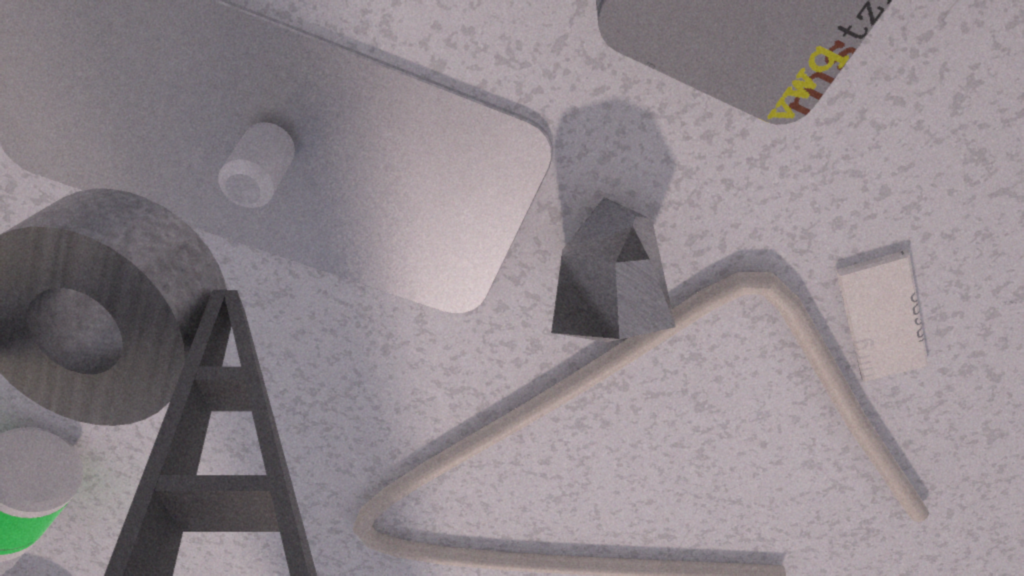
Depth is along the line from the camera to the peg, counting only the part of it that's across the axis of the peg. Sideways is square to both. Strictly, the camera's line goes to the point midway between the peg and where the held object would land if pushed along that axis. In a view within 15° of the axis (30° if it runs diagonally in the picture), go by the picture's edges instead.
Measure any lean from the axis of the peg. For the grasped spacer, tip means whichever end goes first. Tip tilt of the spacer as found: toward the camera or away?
As found, the tip is tilted 5° away from the camera.
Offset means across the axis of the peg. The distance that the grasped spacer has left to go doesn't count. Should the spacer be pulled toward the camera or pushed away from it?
pushed
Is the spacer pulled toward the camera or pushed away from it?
pulled
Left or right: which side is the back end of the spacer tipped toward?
Left
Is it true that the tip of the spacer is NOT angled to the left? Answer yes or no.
yes
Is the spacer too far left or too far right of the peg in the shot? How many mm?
Left, 7 mm
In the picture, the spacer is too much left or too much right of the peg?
Too much left
